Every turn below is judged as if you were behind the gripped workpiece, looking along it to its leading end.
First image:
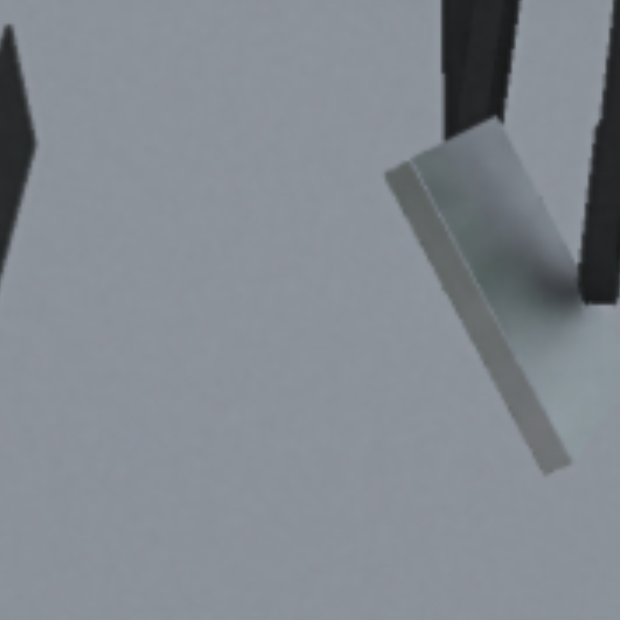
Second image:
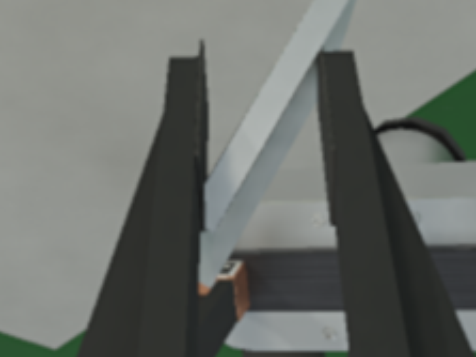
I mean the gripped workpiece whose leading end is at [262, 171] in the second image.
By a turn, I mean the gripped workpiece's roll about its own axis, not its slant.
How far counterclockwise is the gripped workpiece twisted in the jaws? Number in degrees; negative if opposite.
-31

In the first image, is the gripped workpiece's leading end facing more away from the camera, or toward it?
toward
